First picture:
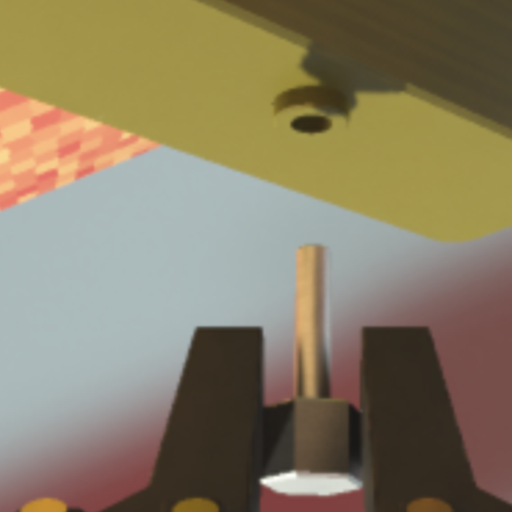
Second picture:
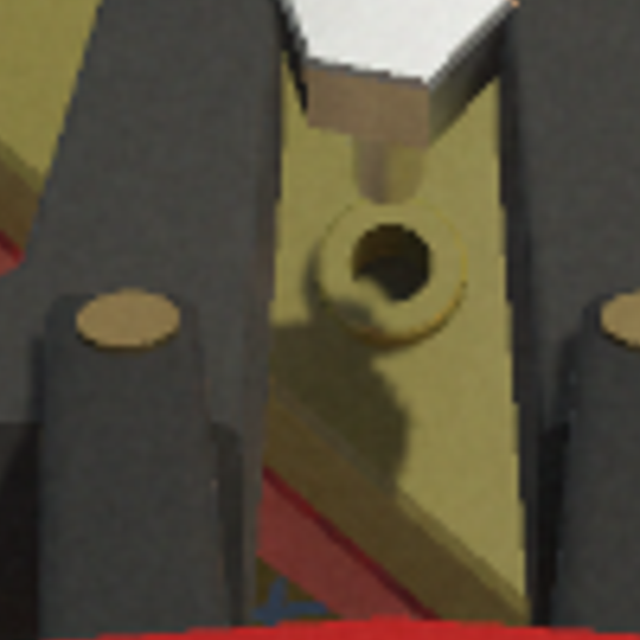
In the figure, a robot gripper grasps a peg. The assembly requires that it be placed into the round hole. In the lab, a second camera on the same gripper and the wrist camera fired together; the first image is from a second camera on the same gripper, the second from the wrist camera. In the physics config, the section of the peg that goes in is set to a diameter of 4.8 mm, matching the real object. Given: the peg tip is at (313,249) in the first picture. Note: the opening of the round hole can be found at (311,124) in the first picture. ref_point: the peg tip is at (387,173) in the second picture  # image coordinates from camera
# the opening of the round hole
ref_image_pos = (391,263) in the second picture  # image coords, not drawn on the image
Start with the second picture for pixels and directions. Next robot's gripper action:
It's lined up and straight, so slide it straight in.
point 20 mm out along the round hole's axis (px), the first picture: (311,259)
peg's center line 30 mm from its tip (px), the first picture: (312,463)
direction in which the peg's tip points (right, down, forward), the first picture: [0.00, -0.97, 0.24]
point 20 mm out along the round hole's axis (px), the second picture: (391,167)
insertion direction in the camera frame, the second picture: [0.00, 0.35, 0.94]
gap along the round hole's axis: 18 mm
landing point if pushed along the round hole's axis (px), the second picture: (387,261)
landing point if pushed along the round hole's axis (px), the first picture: (313,124)
